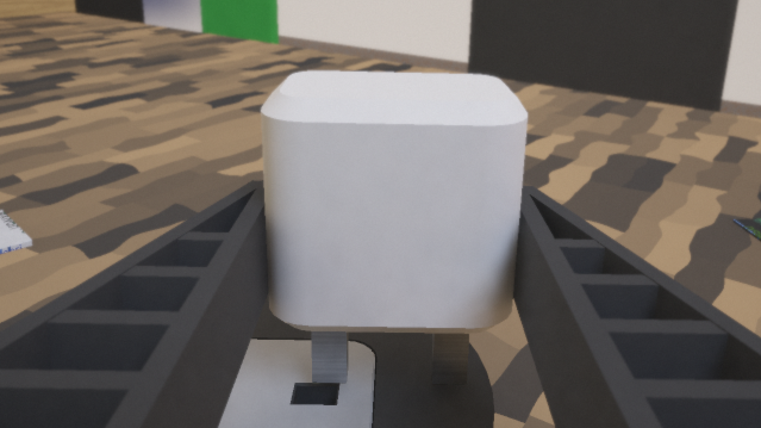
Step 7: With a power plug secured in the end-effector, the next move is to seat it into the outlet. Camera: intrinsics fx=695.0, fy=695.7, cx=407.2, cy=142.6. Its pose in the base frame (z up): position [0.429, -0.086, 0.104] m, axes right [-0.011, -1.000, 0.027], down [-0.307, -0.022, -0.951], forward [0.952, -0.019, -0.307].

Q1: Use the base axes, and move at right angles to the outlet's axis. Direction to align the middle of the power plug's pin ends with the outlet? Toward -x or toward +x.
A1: -x
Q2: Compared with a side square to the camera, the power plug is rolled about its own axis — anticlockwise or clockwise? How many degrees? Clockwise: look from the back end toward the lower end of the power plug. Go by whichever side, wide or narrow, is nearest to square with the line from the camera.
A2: 0°
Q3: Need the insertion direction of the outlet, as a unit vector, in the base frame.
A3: [0.00, 0.00, -1.00]
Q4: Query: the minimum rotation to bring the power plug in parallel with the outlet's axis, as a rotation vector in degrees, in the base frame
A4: [0, 0, 0]
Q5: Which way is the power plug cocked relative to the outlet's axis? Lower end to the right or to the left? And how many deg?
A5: 0°
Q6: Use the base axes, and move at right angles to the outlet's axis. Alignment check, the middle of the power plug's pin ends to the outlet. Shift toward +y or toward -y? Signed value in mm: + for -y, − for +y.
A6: -25
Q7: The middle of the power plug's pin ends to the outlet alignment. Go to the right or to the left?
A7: Left
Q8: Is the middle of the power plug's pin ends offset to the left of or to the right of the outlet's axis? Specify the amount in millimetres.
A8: Right, 25 mm
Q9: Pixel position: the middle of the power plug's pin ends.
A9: (389, 378)
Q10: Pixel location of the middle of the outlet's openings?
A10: (255, 392)
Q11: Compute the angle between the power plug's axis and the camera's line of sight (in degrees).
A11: 53°
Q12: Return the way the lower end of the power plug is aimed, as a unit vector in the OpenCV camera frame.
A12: [-0.02, 0.95, 0.31]
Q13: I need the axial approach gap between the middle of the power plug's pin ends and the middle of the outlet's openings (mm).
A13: 2 mm
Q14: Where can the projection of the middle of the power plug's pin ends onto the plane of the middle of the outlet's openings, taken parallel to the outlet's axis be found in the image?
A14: (389, 386)
